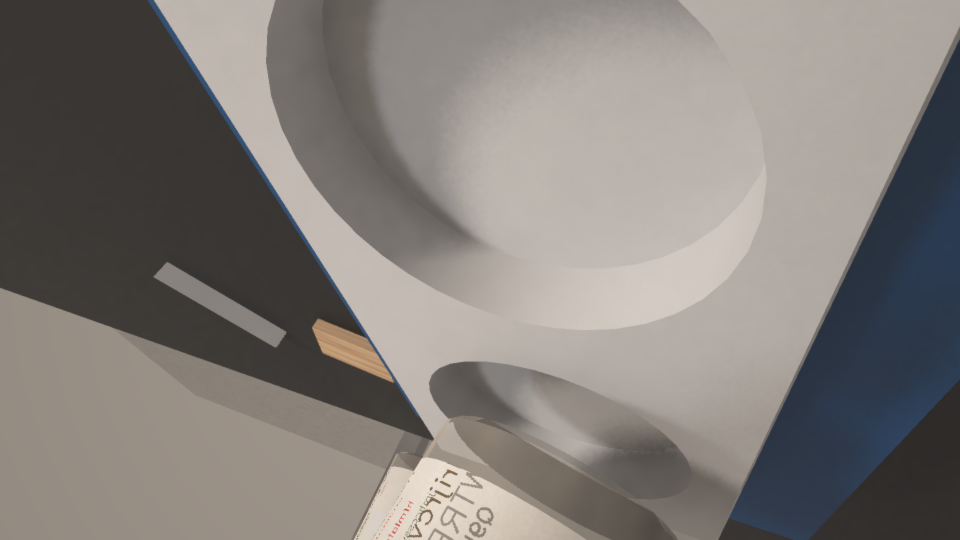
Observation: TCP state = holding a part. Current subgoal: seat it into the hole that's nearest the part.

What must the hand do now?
Tilt the part's back end 8 degrees right and 4 degrees closer to the camera, pivoting on its leading end. Shift the part 5.8 mm left and 7.0 mm farther from the camera. Then slide it straight in.
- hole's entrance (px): (550, 436)
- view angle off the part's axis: 78 degrees
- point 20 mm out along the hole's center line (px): (526, 507)
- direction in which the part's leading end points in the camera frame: [0.50, -0.74, 0.45]
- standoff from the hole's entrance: 14.0 mm
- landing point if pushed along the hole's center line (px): (573, 435)
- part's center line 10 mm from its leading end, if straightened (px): (545, 525)
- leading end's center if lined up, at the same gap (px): (534, 484)
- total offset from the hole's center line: 9.0 mm
